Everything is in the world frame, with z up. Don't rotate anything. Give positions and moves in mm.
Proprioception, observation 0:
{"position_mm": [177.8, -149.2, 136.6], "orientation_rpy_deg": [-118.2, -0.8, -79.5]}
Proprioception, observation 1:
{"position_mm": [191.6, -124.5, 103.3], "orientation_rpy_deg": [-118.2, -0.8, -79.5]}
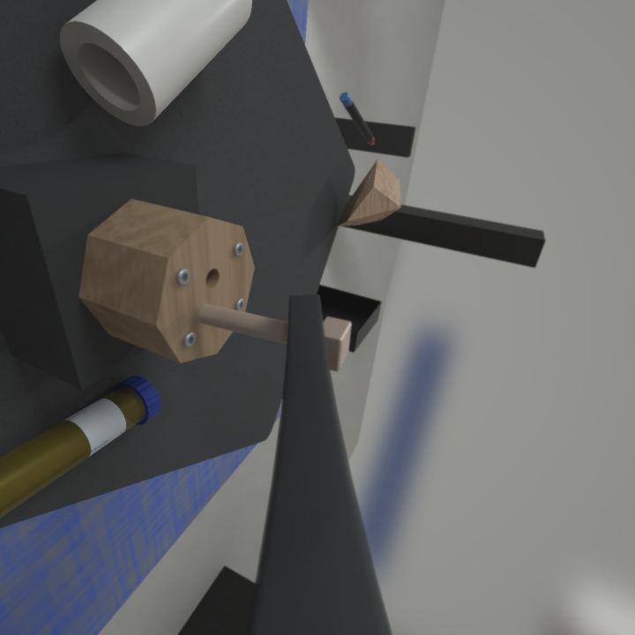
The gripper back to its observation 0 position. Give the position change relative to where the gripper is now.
[-13.8, -24.7, 33.3]
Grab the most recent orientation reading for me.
[-118.2, -0.8, -79.5]
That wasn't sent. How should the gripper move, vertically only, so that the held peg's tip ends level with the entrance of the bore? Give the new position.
[191.6, -124.5, 100.6]
